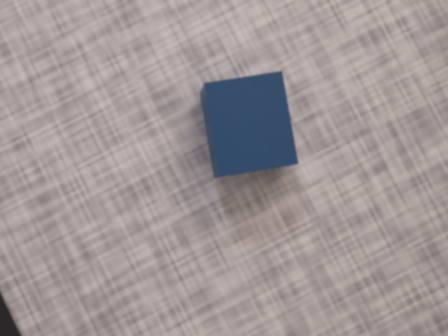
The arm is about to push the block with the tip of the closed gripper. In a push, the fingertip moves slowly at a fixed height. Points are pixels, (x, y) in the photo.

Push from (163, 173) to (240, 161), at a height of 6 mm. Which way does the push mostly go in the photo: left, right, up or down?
right

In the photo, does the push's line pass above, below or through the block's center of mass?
Below it

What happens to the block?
It slides, and turns counterclockwise by about 30° (seen from above).
